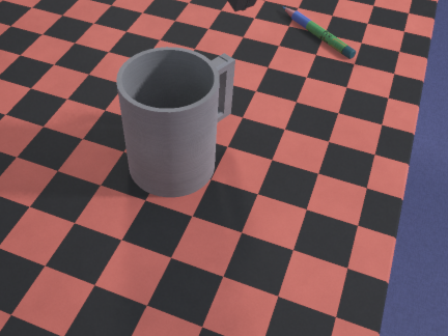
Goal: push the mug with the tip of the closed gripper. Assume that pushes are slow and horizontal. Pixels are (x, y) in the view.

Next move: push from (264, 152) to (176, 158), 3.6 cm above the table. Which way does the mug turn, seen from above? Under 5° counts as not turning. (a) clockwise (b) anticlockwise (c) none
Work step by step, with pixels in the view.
In the view, it goes mostly left.
The center of mass is at (176, 126).
The push's line passes below the center of mass.
Pushing left, below the center of mass, turns it clockwise.
Answer: a
